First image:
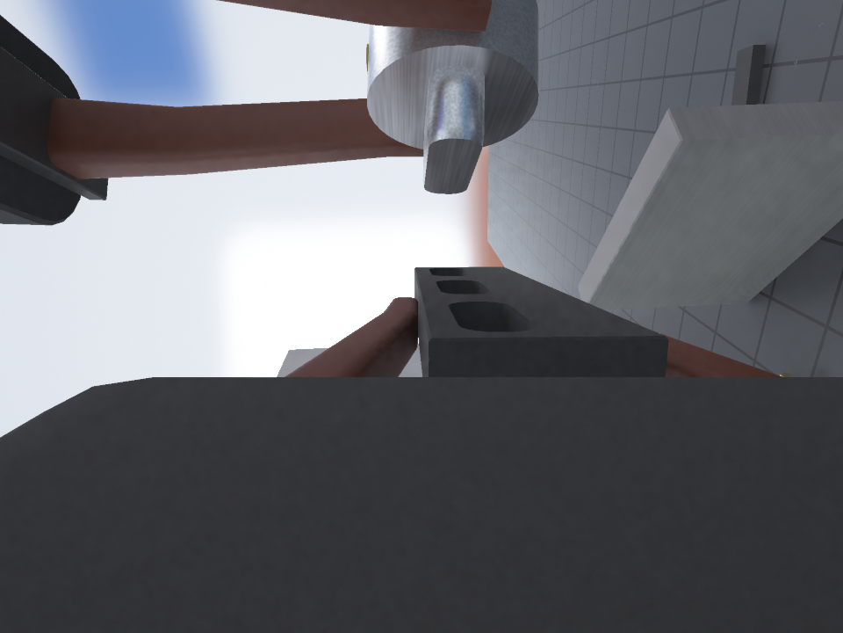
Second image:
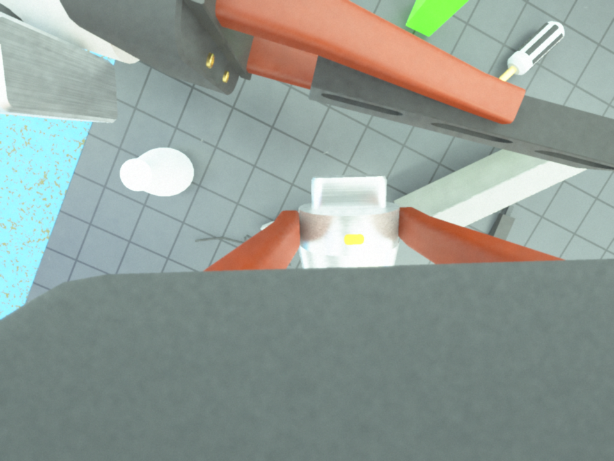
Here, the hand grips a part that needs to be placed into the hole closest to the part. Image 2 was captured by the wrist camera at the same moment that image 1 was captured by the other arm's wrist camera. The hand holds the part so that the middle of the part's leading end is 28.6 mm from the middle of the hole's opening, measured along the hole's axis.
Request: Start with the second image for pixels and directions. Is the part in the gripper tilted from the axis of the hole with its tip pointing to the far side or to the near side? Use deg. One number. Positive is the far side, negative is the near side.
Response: -4
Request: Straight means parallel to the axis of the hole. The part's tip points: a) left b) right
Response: a
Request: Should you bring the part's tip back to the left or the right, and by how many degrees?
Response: The right, 15°
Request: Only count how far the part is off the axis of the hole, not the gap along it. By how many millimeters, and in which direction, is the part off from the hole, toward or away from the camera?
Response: 8 mm toward the camera
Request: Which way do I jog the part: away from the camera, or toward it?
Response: away
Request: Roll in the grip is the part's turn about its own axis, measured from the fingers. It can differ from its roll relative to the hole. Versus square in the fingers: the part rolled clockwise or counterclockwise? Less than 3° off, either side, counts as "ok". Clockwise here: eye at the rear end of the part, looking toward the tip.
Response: ok
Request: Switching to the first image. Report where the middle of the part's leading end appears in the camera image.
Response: [450, 170]
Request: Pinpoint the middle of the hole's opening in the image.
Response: [487, 314]
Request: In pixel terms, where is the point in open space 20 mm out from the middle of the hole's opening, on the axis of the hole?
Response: [489, 215]
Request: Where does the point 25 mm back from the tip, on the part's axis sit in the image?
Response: [452, 49]
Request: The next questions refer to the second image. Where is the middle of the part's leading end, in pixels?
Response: [348, 176]
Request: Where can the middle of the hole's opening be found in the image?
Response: [362, 104]
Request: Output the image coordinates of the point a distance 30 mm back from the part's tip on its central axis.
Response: [348, 247]
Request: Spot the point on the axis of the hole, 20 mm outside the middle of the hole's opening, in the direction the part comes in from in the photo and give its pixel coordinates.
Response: [349, 153]
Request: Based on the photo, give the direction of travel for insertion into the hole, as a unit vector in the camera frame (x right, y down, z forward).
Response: [0.23, -0.95, -0.21]
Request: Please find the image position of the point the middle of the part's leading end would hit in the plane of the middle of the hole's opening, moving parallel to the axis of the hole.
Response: [367, 103]
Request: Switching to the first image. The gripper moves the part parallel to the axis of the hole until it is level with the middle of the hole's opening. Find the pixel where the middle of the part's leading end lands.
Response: [448, 313]
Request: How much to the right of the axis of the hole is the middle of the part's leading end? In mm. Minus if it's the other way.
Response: -8
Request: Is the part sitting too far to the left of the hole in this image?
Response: Yes
